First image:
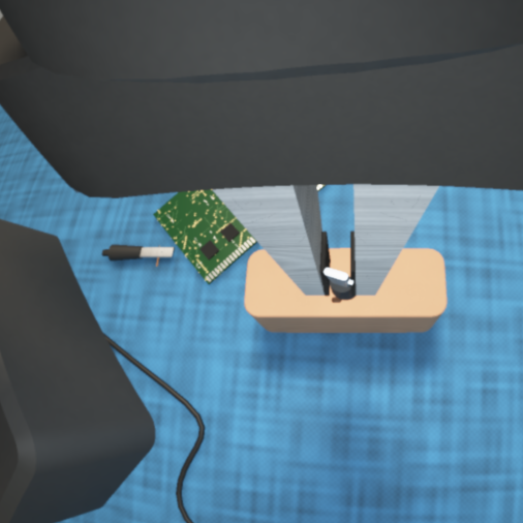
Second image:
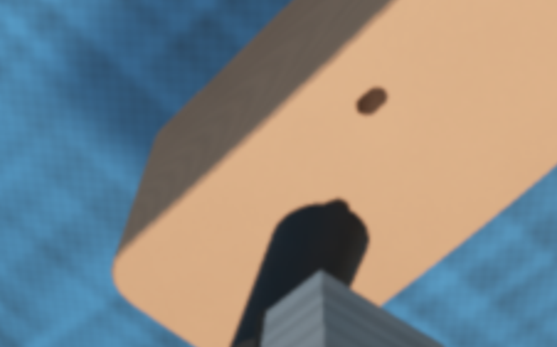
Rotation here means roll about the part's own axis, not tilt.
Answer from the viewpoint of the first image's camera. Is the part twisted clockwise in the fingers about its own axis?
yes
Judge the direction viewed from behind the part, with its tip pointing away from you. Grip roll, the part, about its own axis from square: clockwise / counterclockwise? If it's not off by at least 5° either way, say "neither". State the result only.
clockwise
